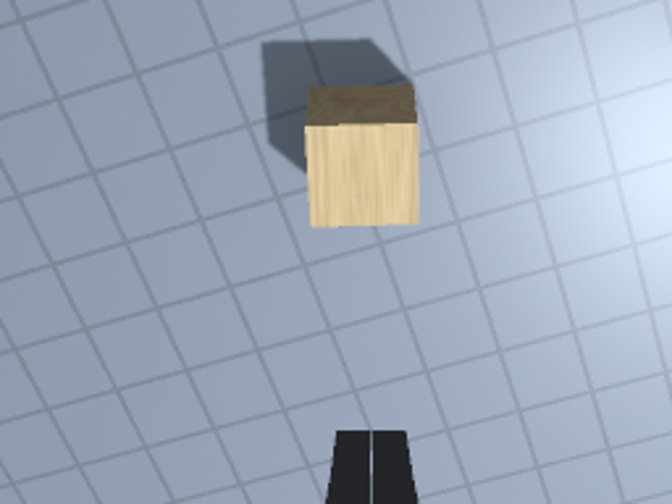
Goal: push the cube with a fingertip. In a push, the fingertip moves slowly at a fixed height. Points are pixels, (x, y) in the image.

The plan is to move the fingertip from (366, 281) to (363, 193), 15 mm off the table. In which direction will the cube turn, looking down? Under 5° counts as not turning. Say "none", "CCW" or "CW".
none
